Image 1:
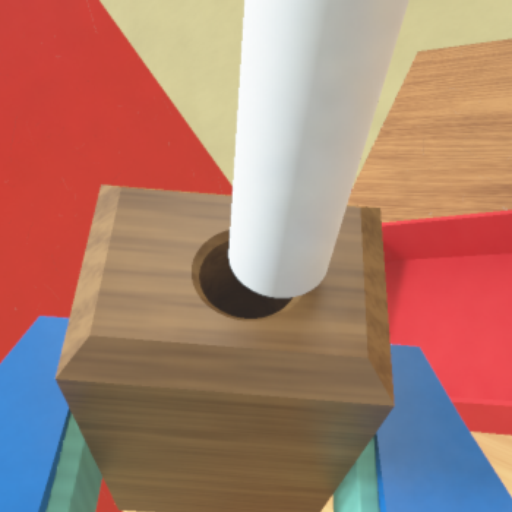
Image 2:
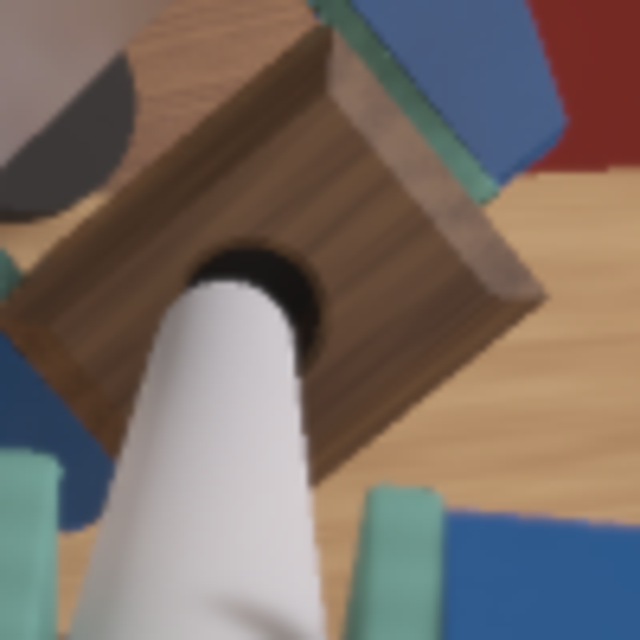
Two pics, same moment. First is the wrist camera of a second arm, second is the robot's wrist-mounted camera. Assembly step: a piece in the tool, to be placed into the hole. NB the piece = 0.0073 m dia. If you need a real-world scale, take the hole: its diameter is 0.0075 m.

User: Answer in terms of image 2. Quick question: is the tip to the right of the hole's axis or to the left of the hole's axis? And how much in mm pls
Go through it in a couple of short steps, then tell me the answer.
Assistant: Tip at [224, 350], hole at [249, 317]
Gap along the axis ≈ 1.7 mm
Pushed straight in, it lands at [224, 346]
Its miss has a component of 25.0 px left
Scale that way ≈ 18.57 px/mm
Offset = 25.0 / 18.57 = 1.3 mm
Final answer: Left, 1.3 mm

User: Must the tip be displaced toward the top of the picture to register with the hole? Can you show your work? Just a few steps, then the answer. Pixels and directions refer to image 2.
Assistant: Tip at [224, 350], hole at [249, 317]
Gap along the axis ≈ 1.7 mm
Pushed straight in, it lands at [224, 346]
Its miss has a component of 28.9 px toward the bottom of the picture
Scale that way ≈ 18.51 px/mm
Offset = 28.9 / 18.51 = 1.6 mm
Final answer: Yes

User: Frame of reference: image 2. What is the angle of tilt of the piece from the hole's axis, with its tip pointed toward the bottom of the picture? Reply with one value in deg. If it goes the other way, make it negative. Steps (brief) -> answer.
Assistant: Tip at [224, 350]
50 mm back along its center line: [207, 533]
If it were straight, that would be at [207, 533]
The difference has a component of 0.0 px toward the top of the picture
At about 28.41 px/mm, that's 0.0 / 28.41 = 0.0 mm
Its back end leans asin(0.0 / 50) = 0° that way
Final answer: 0

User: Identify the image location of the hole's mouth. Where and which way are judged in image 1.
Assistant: [249, 272]

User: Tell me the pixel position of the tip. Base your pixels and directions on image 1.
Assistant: [279, 256]

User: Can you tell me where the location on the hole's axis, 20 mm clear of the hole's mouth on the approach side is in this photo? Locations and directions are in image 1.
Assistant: [279, 9]

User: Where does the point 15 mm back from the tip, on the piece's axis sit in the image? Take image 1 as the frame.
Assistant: [312, 72]

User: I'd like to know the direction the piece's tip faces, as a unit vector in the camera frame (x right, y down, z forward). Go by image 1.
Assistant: [-0.05, 0.48, 0.87]

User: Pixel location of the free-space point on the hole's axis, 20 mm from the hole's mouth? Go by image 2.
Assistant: [248, 366]

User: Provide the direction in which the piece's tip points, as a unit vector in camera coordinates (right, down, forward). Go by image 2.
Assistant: [0.01, -0.21, 0.98]

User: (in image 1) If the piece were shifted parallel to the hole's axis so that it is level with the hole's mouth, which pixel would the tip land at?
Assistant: [276, 270]
